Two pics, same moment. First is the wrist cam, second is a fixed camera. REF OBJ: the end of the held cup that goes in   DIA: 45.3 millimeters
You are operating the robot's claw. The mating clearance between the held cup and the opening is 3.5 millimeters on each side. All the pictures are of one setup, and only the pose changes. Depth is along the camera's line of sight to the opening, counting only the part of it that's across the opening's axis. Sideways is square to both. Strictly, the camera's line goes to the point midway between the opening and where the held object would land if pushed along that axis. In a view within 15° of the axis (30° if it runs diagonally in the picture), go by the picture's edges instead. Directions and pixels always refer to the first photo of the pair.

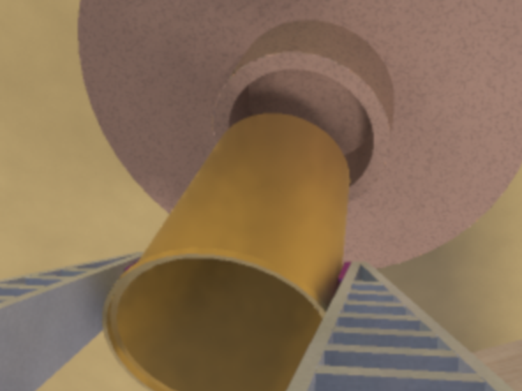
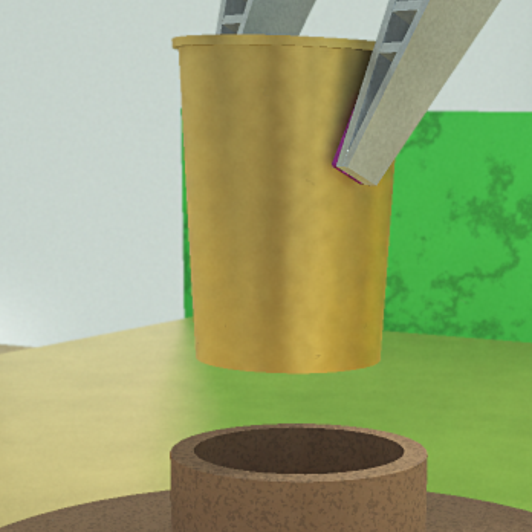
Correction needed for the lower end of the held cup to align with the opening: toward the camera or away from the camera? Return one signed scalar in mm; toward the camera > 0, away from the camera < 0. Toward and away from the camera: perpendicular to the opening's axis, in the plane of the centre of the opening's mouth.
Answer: 2.4

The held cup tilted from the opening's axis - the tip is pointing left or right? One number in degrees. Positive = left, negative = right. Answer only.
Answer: 1

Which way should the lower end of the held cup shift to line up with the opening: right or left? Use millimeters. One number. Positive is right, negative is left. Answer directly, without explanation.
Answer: 2.1
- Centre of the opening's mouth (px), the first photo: [301, 138]
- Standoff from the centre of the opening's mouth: 22.9 mm

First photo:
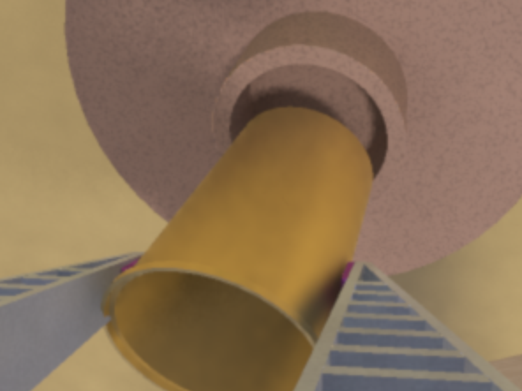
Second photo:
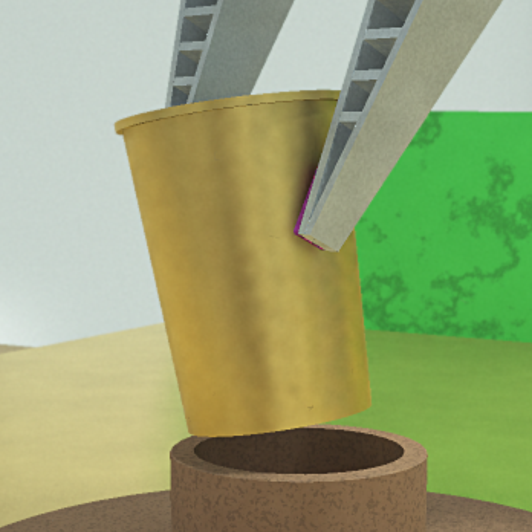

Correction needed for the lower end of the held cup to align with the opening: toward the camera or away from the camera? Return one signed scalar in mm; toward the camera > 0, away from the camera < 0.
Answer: 5.6

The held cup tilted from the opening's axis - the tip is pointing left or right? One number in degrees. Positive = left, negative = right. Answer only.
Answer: -7
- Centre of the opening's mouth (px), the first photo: [308, 139]
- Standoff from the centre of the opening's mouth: 8.7 mm

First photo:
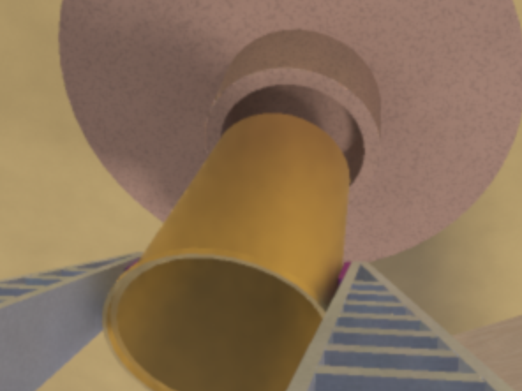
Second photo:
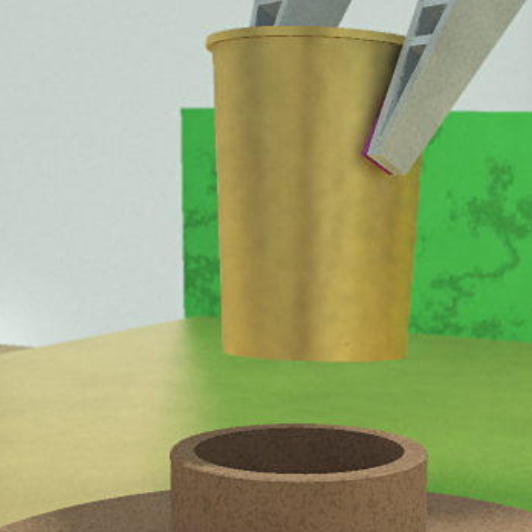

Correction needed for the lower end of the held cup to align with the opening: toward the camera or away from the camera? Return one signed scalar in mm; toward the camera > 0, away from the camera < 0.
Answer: -4.7

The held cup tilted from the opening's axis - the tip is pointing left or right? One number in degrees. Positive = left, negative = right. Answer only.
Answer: -4

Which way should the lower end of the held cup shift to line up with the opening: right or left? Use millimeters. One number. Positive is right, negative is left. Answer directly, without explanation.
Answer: 2.1
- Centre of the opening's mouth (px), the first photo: [292, 149]
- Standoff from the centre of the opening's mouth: 23.5 mm
